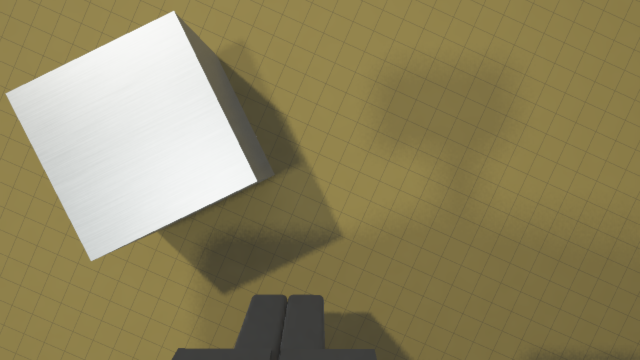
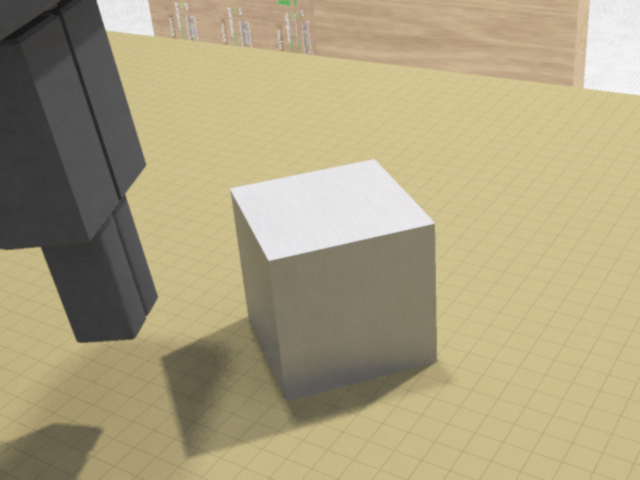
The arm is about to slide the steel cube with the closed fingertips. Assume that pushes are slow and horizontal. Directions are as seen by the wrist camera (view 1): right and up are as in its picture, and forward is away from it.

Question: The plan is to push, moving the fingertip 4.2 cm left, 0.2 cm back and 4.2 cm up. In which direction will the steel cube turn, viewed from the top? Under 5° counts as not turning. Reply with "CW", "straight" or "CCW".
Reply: CW
